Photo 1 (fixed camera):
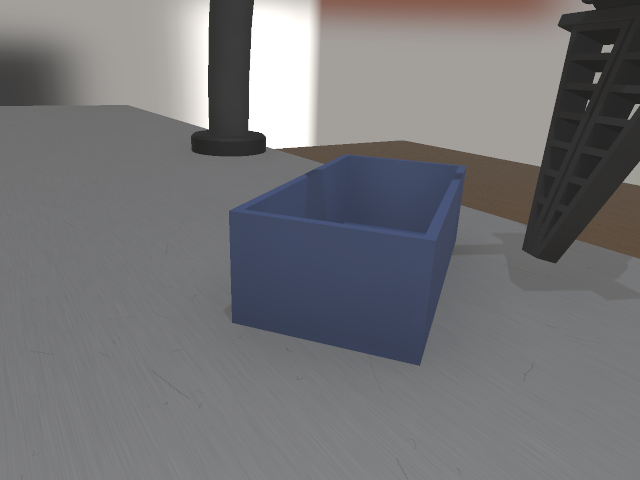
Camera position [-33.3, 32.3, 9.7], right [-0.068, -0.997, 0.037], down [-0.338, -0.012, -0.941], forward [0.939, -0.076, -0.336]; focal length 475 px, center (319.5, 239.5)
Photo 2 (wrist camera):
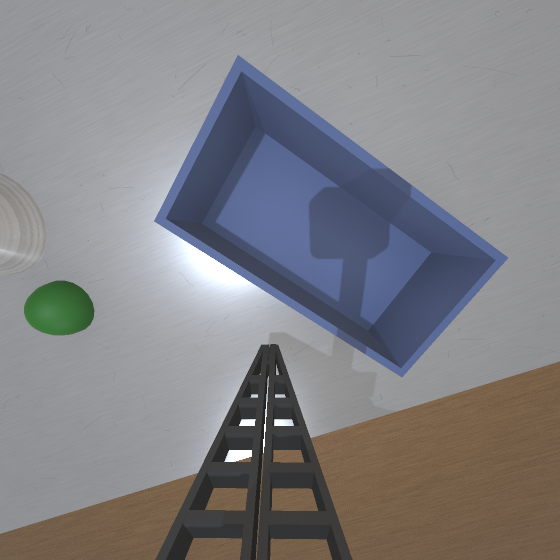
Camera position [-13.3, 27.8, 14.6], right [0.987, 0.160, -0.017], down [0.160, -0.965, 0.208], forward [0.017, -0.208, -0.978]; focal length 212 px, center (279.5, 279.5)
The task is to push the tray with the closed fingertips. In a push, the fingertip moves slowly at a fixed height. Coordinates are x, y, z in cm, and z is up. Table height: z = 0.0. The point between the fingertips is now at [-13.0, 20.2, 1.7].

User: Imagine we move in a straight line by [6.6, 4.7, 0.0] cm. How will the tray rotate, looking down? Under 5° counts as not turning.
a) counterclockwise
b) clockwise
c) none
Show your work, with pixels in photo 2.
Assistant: The push goes from [270, 350] to [385, 299].
In photo 2, it goes mostly right.
The center of mass is at [321, 238].
The push's line passes below the center of mass.
Pushing right, below the center of mass, turns it counterclockwise.
Answer: a

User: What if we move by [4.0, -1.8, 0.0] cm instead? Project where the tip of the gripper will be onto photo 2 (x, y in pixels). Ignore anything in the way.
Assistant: [322, 383]

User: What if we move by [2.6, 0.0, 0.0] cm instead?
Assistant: [307, 356]

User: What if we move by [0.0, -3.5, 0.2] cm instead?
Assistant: [262, 396]

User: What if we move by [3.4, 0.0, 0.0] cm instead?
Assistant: [319, 358]

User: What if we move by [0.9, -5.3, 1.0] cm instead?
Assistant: [270, 429]

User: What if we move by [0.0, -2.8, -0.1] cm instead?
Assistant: [264, 385]
